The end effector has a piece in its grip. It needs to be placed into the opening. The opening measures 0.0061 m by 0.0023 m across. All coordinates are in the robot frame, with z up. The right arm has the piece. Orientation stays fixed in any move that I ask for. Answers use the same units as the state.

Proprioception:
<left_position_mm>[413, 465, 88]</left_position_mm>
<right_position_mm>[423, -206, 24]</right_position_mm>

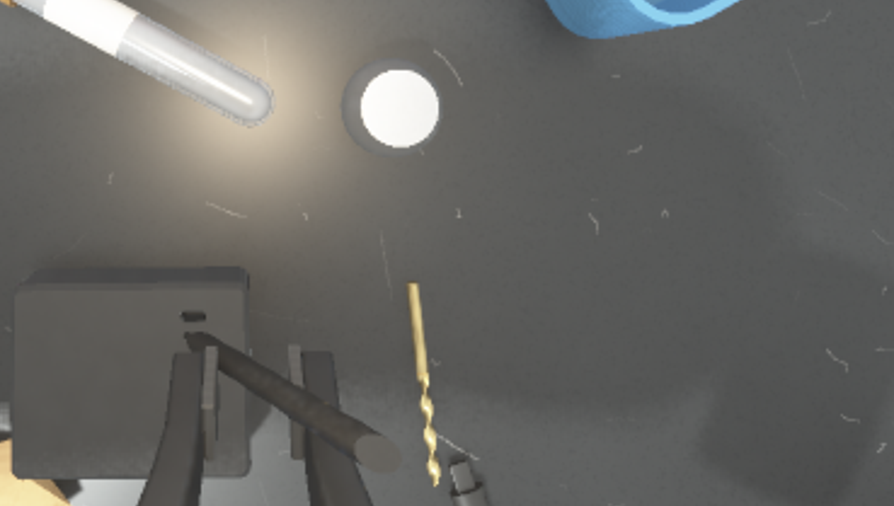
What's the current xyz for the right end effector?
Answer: [423, -206, 24]
